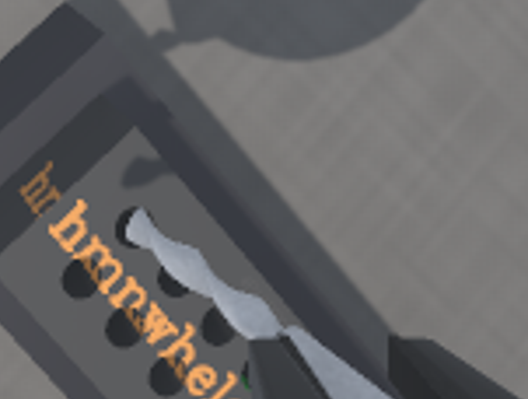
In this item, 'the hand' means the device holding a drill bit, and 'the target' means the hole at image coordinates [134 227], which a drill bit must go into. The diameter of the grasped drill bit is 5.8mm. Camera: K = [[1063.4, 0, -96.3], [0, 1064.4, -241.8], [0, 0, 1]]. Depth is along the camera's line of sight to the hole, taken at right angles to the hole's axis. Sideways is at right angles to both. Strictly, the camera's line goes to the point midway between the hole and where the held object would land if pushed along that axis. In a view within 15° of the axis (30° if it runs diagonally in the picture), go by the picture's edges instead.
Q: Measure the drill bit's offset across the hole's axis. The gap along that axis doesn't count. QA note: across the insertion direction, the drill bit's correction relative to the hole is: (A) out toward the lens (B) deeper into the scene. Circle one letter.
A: B
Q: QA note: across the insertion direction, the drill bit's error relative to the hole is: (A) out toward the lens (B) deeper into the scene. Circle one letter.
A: A
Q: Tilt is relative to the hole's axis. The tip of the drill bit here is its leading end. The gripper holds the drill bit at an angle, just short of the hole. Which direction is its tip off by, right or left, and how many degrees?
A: Left, 9 degrees
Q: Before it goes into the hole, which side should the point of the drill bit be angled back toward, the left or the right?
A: It should be angled back toward the right.
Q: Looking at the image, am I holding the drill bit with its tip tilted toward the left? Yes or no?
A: Yes
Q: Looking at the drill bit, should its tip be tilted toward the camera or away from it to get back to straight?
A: away
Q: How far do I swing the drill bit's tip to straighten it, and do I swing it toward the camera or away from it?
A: 12°, away from the camera
